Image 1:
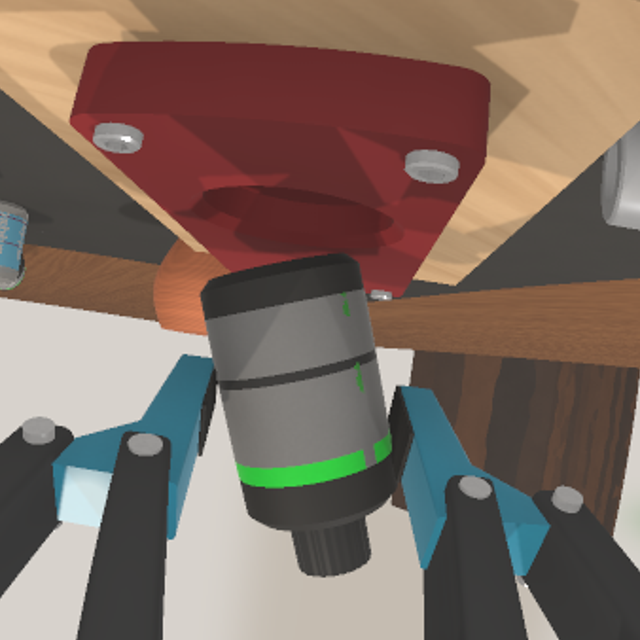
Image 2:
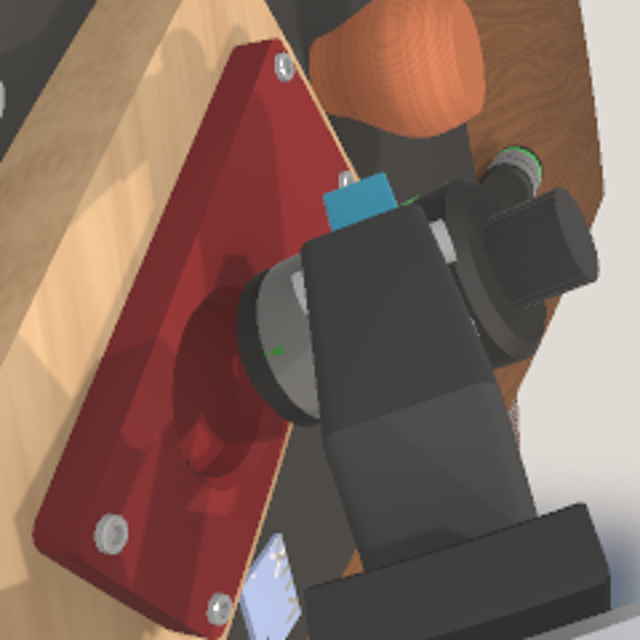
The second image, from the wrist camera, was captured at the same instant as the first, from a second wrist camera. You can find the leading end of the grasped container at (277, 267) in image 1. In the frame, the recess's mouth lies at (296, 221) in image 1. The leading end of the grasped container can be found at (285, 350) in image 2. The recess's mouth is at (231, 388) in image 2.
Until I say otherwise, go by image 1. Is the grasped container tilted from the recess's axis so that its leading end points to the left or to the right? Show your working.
Leading end at (277, 267)
50 mm back along its center line: (328, 527)
If it were straight, that would be at (239, 539)
The difference has a component of 88.8 px to the right
At about 5.31 px/mm, that's 88.8 / 5.31 = 16.7 mm
Its tail end leans asin(16.7 / 50) = 20° that way, so its leading end points to the left
Final answer: left
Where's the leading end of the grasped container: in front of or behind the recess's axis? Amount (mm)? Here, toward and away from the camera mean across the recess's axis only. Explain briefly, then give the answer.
Image 1: leading end at (277, 267), recess at (296, 221)
Image 2: leading end at (285, 350), recess at (231, 388)
Let g be the gap along the axis, d the offset away from image 1's camera, and s the offset to the right in image 1
s ≈ -2.1 mm
In image 1 it looks 8.7 mm out along the axis: 0.97 g + 0.25 d = 8.7
In image 2 it looks -7.1 mm across the axis (down is positive): -0.8 d - 0.6 s = -7.1
Solving: g = 6.3 mm, d = 10.4 mm
Final answer: behind, 10.4 mm
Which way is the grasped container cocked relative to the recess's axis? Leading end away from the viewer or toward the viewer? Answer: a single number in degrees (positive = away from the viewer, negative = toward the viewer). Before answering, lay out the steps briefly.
If it were straight, the grasped container would be seen about 80° from end-on
It's seen about 87° from end-on
Its tail end leans 87 - 80 = 7° away from the viewer, so its leading end points toward the viewer
Final answer: -7
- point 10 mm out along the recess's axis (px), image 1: (287, 280)
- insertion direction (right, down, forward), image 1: [0.14, -0.99, -0.03]
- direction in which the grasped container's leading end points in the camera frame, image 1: [-0.19, -0.97, -0.16]
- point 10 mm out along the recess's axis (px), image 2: (282, 390)
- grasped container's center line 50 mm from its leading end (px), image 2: (535, 251)
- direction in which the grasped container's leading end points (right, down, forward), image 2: [-0.65, 0.31, 0.69]
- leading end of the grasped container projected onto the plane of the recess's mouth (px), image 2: (255, 350)
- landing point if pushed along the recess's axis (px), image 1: (282, 233)
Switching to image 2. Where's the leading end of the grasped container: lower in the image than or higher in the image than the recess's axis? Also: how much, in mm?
higher, 6.9 mm
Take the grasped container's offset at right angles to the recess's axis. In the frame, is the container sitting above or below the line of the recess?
Above
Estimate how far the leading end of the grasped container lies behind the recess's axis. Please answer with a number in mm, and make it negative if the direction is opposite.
8.0
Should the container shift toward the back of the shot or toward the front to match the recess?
Toward the front
